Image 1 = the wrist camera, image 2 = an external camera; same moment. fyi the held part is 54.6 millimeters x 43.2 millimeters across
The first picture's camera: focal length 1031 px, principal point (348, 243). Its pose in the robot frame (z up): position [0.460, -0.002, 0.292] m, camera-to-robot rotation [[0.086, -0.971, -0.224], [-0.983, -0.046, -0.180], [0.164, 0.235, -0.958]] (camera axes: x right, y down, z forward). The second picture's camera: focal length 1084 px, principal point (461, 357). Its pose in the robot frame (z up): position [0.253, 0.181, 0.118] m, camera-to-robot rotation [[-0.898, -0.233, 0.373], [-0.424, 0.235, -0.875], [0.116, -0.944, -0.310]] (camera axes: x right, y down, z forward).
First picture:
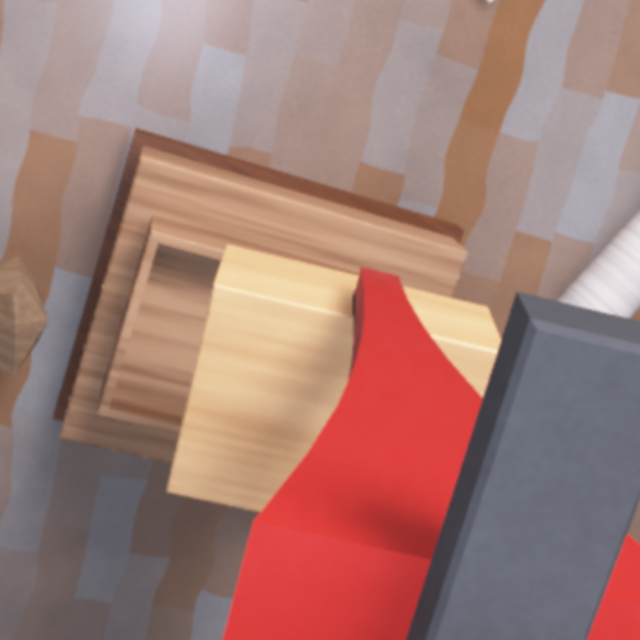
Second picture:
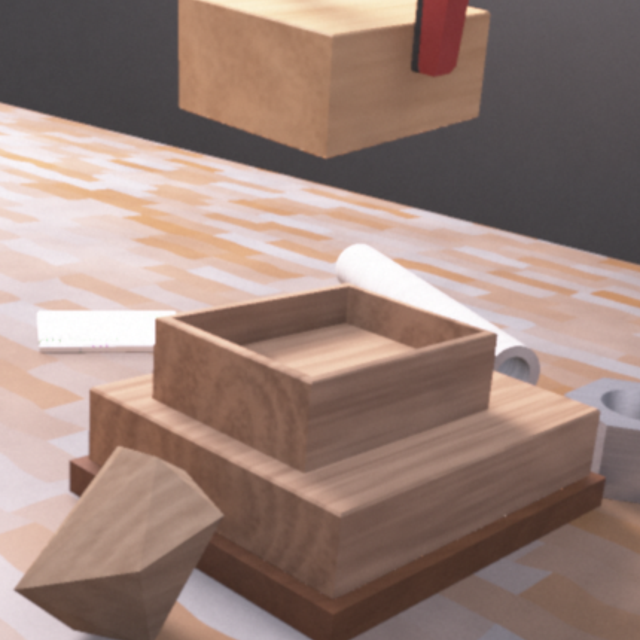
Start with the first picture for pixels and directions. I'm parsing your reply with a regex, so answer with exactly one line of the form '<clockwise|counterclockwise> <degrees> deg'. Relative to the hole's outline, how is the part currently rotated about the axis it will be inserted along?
counterclockwise 4 deg
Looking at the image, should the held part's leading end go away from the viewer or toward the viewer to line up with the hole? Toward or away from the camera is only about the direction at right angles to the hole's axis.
away
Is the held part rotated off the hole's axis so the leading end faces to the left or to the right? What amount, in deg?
right, 9 deg
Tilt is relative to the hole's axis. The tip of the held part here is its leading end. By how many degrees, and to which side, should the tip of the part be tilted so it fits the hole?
9° to the left
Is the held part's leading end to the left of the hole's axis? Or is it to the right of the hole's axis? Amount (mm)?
right, 19 mm
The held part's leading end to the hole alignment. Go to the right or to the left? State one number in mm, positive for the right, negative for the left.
-19
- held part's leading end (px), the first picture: (333, 370)
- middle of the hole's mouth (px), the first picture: (241, 355)
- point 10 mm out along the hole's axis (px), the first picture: (244, 369)
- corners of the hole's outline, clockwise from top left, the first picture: (158, 242), (372, 302), (319, 458), (108, 409)
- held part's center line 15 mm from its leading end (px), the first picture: (332, 401)
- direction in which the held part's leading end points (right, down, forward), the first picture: [-0.01, -0.29, 0.96]
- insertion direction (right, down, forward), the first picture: [-0.16, -0.24, 0.96]
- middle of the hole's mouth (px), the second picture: (333, 324)
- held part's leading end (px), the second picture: (334, 113)
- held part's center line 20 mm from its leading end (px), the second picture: (339, 24)
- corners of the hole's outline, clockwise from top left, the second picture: (170, 317), (348, 285), (483, 331), (312, 376)
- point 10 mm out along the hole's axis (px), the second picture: (336, 282)
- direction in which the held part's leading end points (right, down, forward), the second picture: [-0.11, 0.88, 0.46]
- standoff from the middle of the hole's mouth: 45 mm
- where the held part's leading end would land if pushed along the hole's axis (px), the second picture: (320, 299)
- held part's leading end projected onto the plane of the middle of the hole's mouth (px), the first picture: (306, 307)
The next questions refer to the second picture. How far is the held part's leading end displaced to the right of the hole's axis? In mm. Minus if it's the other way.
-3
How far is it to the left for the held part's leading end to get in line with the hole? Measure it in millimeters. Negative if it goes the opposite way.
-3
